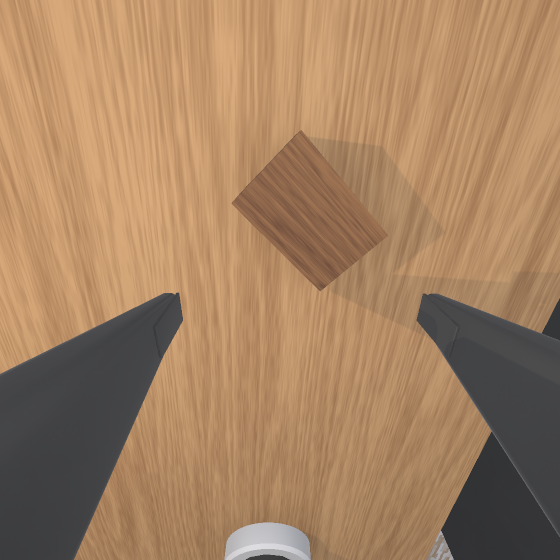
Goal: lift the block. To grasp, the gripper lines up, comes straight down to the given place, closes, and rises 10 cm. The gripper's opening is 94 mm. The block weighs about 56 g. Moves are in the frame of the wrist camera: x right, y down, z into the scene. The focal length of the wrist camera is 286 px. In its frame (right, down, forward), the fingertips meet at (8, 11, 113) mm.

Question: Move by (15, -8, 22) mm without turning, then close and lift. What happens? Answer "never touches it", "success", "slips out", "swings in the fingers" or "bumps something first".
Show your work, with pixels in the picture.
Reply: Open fingertips: (230, 285) and (429, 286)
Their height above the table: 44 mm
Way in: clear.
Between the pads: nothing. They close 6 mm short of it.
Answer: never touches it
